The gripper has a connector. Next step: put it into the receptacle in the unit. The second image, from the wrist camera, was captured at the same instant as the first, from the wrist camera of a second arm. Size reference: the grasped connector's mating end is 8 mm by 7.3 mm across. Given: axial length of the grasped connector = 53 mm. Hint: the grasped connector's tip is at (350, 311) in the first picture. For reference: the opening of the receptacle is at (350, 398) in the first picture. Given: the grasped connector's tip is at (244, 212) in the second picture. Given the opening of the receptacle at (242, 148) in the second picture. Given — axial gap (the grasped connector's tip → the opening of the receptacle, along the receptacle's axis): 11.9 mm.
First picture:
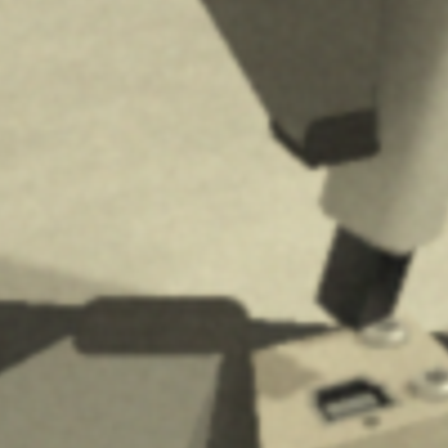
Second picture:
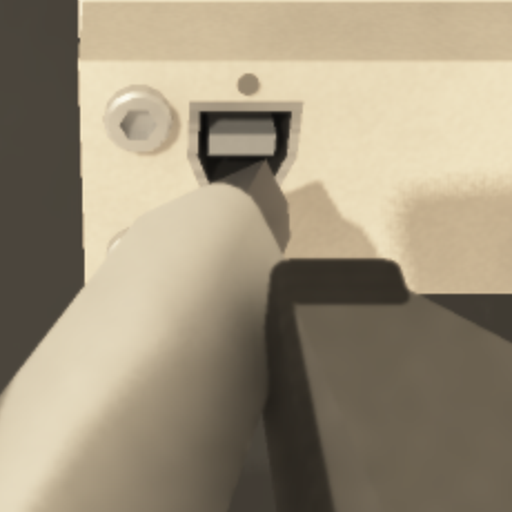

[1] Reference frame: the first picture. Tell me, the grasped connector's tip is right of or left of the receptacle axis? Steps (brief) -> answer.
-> Tip at (350, 311), receptacle at (350, 398)
Gap along the axis ≈ 11.9 mm
Pushed straight in, it lands at (358, 397)
Its miss has a component of 7.9 px right
Scale that way ≈ 8.15 px/mm
Offset = 7.9 / 8.15 = 1.0 mm
=> Right
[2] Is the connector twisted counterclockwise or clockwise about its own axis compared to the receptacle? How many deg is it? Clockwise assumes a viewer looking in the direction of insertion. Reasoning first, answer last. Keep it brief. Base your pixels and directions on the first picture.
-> Across its tip, its midline runs from (326, 296) to (375, 326)
Matched to the receptacle, that would run from (339, 294) to (362, 328)
So it's rolled about 32° counterclockwise
=> 32° counterclockwise
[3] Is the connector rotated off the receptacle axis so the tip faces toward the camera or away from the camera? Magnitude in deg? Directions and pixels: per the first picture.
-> 4° away
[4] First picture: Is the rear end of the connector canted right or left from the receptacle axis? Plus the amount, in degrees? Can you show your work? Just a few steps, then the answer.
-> Tip at (350, 311)
30 mm back along its center line: (425, 75)
If it were straight, that would be at (329, 60)
The difference has a component of 93.5 px right
At about 9.35 px/mm, that's 93.5 / 9.35 = 10.0 mm
Its rear end leans asin(10.0 / 30) = 19° that way, so its tip points left
=> 19° right
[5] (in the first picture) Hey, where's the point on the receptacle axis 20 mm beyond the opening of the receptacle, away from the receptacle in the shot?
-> (337, 248)
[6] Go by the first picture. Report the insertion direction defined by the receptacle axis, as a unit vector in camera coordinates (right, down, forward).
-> [0.06, 0.86, 0.50]
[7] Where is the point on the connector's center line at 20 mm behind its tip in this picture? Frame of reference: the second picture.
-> (189, 312)
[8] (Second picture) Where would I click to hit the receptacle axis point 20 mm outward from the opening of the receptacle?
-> (263, 270)
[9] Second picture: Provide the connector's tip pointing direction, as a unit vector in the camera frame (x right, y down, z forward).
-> [0.29, -0.46, 0.84]
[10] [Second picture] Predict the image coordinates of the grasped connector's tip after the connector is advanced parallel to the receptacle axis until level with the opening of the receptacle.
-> (233, 145)
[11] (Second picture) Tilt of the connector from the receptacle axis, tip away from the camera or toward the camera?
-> Away
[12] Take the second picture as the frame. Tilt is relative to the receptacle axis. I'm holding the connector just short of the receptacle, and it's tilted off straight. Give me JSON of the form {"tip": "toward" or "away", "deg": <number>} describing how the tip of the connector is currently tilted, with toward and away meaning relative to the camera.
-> {"tip": "away", "deg": 14}
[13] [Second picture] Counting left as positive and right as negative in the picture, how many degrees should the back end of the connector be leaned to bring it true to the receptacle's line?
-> -14°
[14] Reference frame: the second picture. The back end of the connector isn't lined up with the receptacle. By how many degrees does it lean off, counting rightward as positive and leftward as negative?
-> -14°
